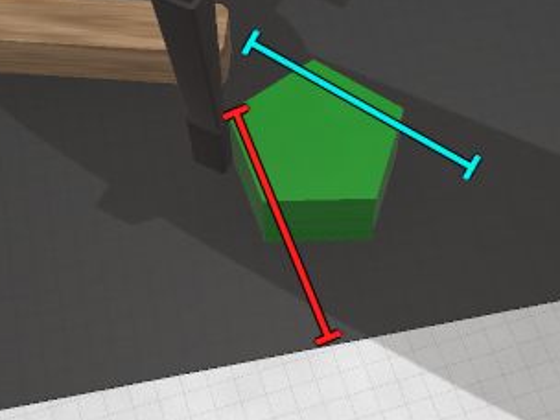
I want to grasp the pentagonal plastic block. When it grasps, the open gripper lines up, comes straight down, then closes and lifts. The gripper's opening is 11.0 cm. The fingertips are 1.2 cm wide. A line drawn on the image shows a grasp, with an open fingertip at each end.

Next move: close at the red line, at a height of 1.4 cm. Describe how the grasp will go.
It's held firmly, and lifts cleanly.
